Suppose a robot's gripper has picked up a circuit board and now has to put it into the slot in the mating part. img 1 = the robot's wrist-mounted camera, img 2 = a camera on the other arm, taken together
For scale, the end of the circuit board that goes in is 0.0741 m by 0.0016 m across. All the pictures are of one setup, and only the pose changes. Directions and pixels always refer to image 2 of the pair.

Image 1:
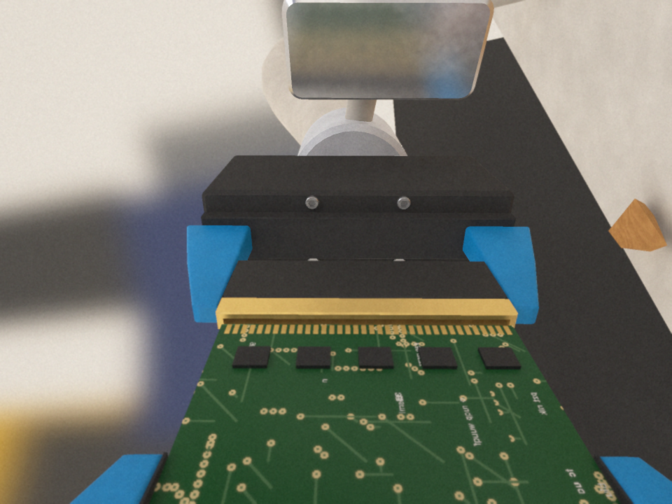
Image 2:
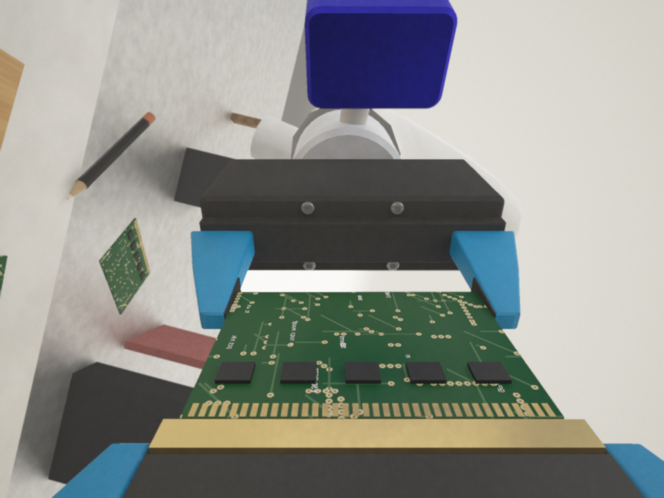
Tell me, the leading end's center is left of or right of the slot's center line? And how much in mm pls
0 mm
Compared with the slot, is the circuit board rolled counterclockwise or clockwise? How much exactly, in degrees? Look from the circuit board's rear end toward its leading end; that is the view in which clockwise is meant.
0°
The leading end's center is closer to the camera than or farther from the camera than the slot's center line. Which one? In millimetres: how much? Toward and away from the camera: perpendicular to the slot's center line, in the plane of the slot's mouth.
0 mm
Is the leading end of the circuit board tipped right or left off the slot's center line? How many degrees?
0°
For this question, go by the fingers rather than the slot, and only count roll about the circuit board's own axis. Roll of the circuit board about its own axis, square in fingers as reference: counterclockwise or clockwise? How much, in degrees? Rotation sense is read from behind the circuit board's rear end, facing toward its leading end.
0°
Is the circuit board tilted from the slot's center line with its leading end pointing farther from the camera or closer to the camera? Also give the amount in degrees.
0°
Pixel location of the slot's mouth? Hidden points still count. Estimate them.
[373, 429]
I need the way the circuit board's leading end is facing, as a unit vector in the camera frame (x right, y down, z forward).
[0.00, 0.36, -0.93]

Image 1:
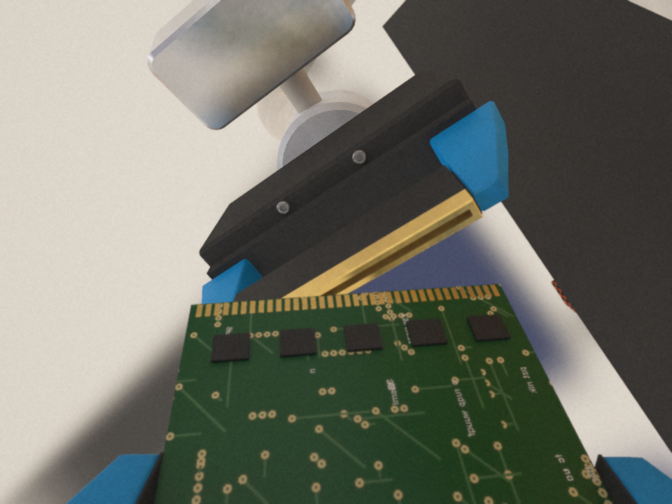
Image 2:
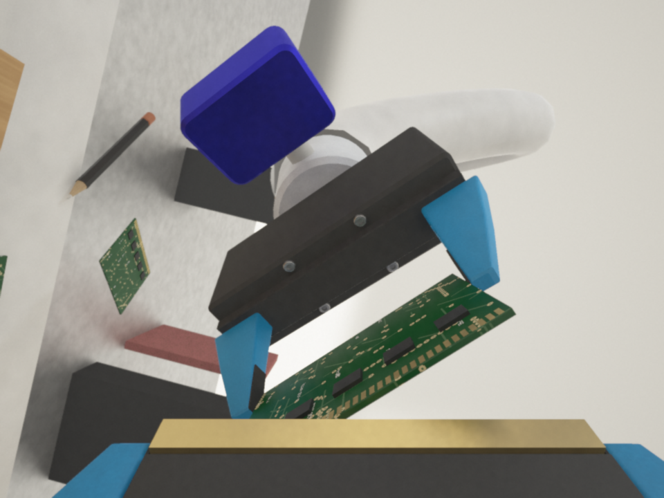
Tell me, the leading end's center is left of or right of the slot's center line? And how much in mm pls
left, 3 mm
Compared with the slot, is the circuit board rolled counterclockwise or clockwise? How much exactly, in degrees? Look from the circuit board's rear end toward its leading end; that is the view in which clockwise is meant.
clockwise, 34°
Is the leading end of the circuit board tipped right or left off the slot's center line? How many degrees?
left, 2°
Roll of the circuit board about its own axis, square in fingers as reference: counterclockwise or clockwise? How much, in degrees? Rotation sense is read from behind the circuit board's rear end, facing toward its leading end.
clockwise, 1°
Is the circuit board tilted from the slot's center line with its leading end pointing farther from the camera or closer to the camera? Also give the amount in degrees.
closer, 17°
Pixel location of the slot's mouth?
[373, 429]
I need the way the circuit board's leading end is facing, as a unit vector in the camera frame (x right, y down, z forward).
[-0.07, 0.07, -1.00]

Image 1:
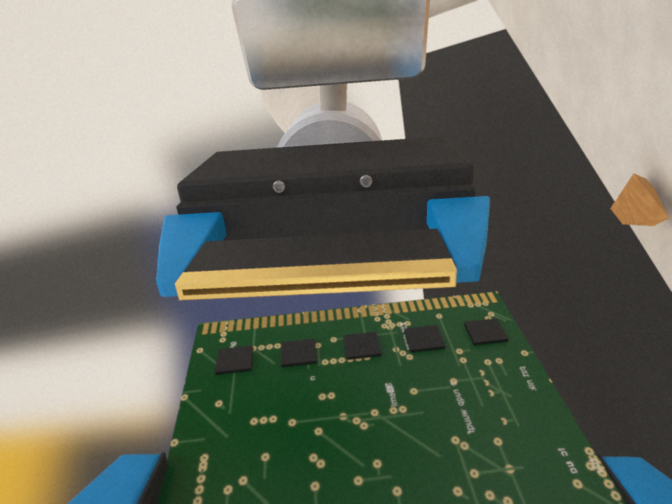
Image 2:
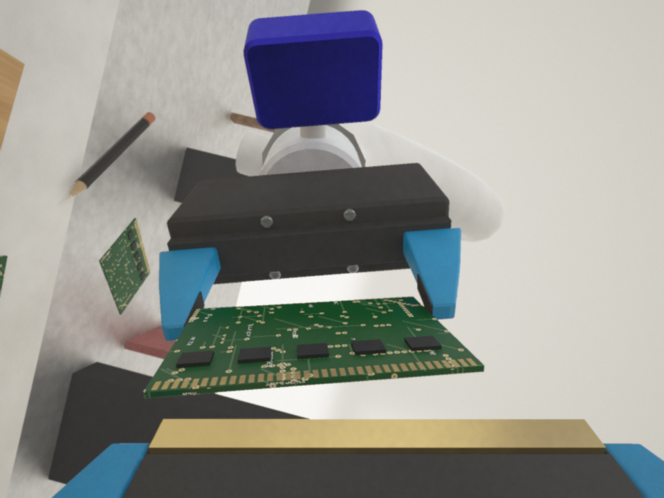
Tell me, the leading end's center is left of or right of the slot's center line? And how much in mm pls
left, 10 mm
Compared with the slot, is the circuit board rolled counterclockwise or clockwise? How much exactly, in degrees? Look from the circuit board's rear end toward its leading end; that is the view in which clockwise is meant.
clockwise, 1°
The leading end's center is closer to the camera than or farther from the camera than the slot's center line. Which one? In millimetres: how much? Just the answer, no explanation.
closer, 1 mm
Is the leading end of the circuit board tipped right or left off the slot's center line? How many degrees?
right, 7°
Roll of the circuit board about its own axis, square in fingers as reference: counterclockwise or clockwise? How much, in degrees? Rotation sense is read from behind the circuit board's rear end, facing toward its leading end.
counterclockwise, 3°
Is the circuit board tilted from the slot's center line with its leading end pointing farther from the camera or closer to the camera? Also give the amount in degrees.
closer, 10°
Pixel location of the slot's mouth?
[373, 429]
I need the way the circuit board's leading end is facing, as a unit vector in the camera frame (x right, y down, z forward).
[0.11, 0.18, -0.98]

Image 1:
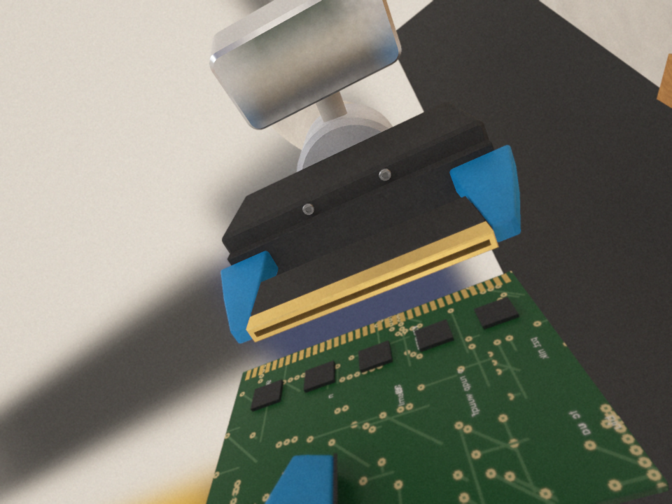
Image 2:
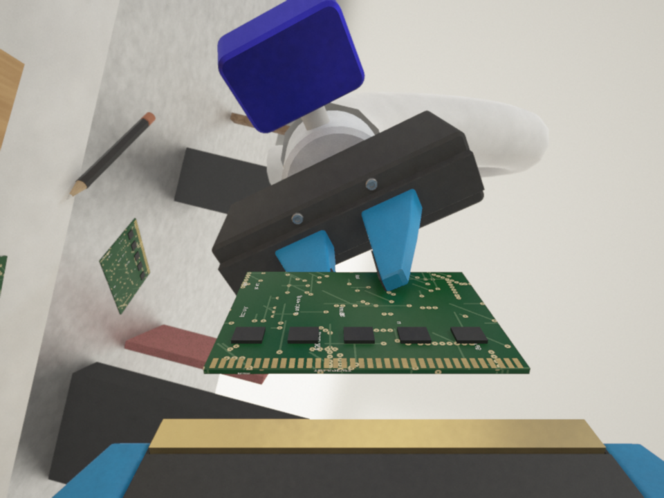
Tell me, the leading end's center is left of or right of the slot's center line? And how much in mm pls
0 mm
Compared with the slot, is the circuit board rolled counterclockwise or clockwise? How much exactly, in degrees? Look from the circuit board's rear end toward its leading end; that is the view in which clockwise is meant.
0°
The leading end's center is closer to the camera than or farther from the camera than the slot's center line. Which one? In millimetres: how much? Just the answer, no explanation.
0 mm
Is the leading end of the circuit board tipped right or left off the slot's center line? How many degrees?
0°
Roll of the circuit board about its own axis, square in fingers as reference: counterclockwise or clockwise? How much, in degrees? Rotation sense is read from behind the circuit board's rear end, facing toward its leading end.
counterclockwise, 26°
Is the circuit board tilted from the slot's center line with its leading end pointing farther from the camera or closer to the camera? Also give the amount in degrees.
0°
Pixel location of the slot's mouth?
[373, 429]
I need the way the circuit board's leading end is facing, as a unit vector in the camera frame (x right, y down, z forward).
[0.00, 0.36, -0.93]

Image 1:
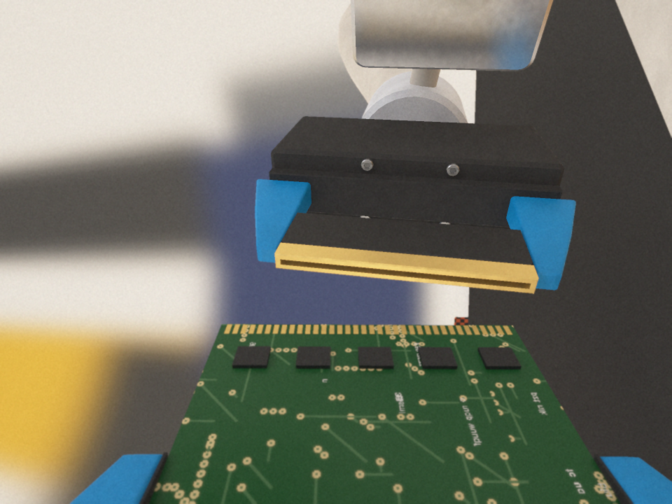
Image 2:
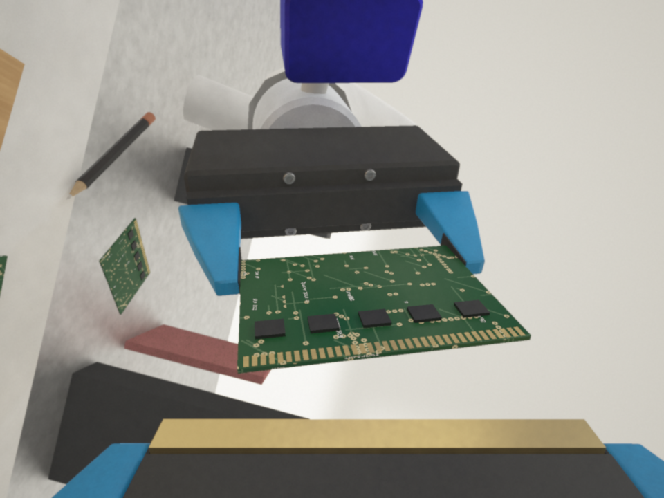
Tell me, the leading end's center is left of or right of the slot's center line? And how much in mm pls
right, 7 mm
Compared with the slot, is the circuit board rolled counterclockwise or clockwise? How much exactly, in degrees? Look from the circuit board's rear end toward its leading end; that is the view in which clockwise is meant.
0°
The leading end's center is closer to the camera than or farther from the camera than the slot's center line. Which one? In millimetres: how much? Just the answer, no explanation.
farther, 2 mm
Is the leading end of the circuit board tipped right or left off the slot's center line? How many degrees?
right, 9°
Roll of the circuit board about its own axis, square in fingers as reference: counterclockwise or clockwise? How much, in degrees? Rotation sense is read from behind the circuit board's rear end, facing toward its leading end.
0°
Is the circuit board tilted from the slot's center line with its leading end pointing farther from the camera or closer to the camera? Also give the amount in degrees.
farther, 7°
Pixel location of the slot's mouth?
[373, 429]
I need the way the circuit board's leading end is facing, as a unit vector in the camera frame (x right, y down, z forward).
[0.17, 0.44, -0.88]
